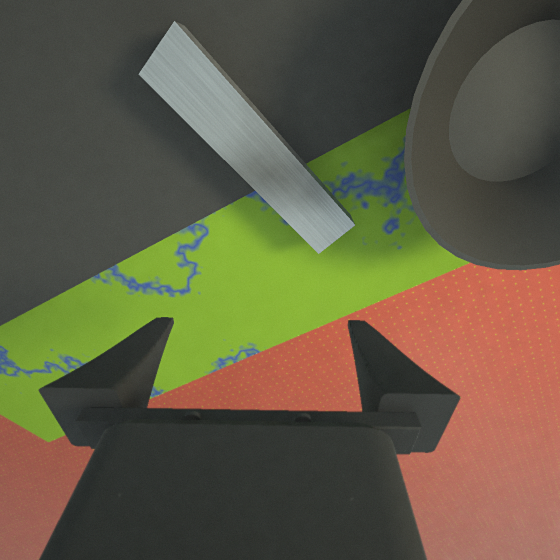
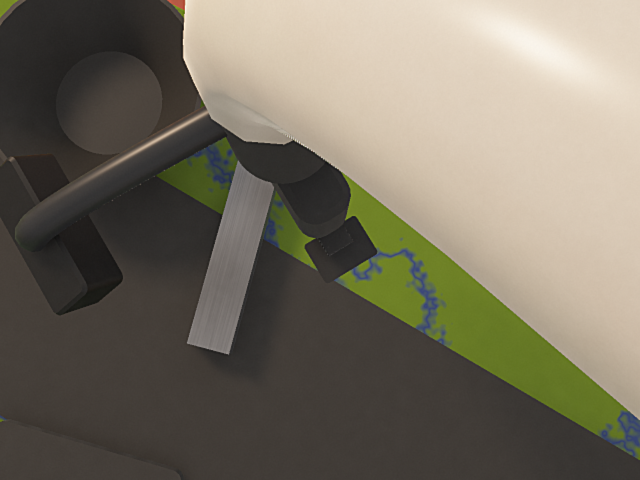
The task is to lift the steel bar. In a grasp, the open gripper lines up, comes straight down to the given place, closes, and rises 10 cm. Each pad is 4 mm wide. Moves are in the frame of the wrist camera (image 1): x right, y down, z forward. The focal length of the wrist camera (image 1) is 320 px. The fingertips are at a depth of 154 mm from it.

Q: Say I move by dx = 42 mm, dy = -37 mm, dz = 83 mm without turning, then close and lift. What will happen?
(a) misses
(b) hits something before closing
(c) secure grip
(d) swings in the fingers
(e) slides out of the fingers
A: a

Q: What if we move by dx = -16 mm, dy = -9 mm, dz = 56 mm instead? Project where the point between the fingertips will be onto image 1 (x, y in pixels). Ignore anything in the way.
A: (241, 297)

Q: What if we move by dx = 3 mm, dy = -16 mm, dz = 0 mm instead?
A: (267, 288)

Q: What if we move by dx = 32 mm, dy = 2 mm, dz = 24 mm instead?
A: (320, 318)

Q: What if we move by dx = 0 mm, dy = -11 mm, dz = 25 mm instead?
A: (263, 296)

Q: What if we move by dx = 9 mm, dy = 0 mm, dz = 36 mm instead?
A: (278, 313)

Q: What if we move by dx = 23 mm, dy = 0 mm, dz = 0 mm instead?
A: (307, 321)

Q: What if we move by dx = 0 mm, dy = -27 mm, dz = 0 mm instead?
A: (260, 264)
